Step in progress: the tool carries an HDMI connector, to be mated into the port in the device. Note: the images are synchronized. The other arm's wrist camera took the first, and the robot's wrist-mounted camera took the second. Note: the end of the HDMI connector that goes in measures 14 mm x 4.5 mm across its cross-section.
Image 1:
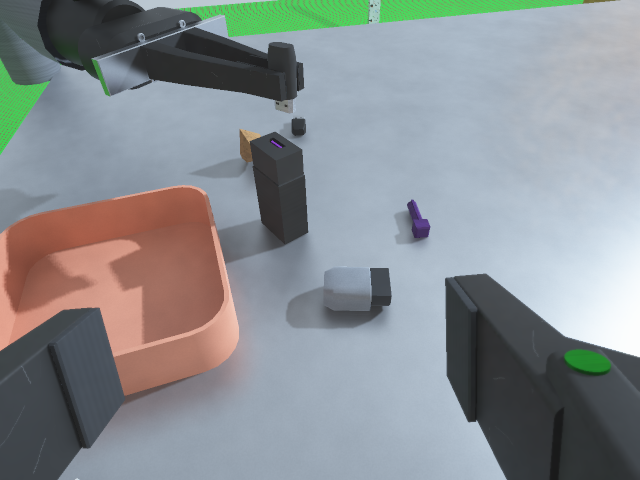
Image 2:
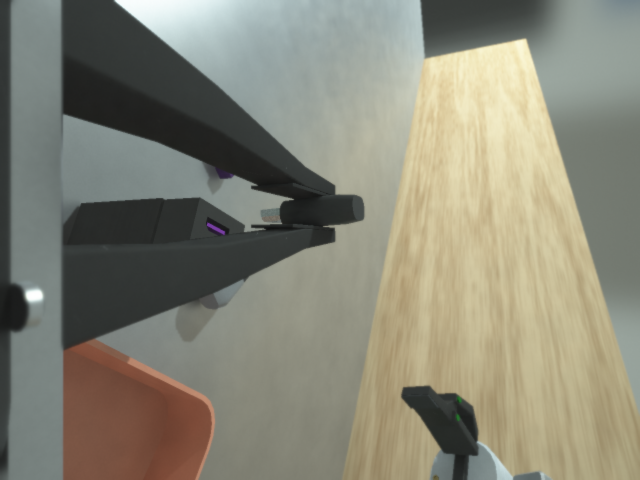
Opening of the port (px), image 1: [276, 143]
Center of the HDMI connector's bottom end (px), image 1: [284, 110]
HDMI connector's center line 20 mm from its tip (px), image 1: [282, 76]
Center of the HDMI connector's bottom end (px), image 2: [269, 217]
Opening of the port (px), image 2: [217, 228]
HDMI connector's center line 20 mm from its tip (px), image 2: [315, 212]
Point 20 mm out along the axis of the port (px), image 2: [259, 228]
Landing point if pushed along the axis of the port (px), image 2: [226, 218]
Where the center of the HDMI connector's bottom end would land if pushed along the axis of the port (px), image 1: [287, 142]
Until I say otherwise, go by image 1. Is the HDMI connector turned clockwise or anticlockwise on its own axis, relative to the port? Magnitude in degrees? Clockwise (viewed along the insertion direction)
18° anticlockwise
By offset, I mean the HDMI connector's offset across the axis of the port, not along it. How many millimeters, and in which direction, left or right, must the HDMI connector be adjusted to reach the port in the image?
7.0 mm, left
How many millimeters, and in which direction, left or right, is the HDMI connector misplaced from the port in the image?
7.0 mm, right
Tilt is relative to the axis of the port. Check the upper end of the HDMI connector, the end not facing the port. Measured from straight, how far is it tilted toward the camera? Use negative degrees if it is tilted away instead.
-3°
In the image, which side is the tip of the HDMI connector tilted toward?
Left
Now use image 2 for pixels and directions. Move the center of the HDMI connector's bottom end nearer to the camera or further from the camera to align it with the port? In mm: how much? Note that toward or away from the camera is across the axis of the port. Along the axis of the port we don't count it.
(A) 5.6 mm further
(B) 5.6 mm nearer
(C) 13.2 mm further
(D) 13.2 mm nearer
B
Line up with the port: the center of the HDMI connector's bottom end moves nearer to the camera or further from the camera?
Nearer
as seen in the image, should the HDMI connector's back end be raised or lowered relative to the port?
it should be lowered.
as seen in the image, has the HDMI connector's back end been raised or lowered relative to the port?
it's been raised.
